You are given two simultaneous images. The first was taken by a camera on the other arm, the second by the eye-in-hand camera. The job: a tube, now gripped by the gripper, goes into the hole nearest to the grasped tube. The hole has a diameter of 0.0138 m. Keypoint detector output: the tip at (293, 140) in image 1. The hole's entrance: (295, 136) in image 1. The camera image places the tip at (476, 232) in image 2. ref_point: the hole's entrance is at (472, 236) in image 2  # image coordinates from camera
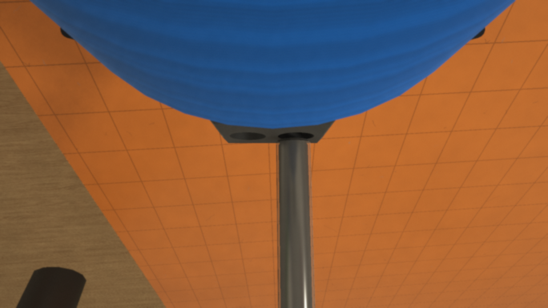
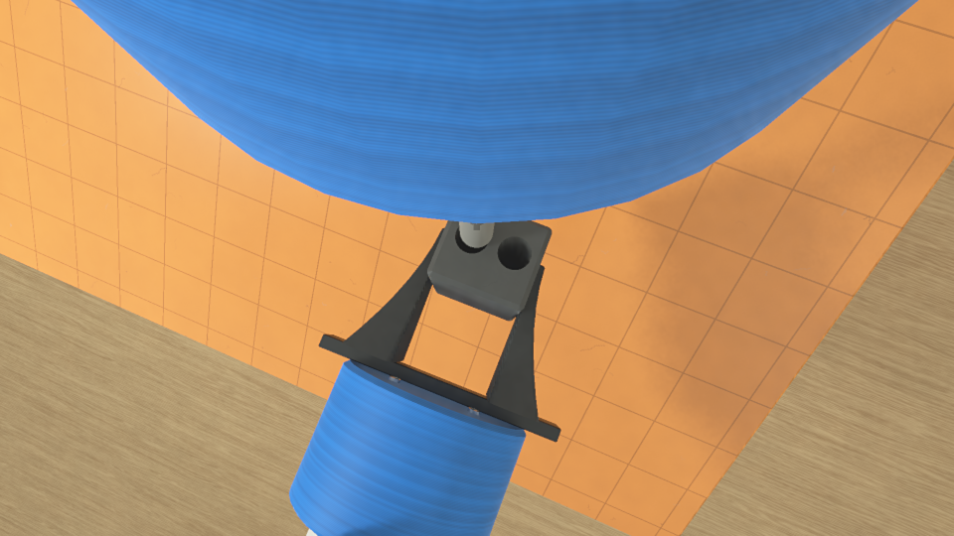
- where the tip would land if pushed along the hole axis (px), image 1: (293, 137)

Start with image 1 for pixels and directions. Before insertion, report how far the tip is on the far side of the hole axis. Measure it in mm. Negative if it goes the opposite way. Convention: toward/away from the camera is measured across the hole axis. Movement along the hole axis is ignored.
2

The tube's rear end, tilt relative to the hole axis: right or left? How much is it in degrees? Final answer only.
right, 0.6°
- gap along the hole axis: 1 mm
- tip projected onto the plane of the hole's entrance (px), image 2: (476, 232)

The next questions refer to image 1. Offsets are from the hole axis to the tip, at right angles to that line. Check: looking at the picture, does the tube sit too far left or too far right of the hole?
Too far left

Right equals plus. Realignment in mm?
1 mm
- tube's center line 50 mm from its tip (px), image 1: (295, 276)
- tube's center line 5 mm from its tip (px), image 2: (476, 228)
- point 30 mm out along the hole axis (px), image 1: (296, 216)
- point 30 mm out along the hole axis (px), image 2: (472, 217)

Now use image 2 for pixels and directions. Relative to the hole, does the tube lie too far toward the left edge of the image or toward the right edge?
It lies too far toward the right edge.
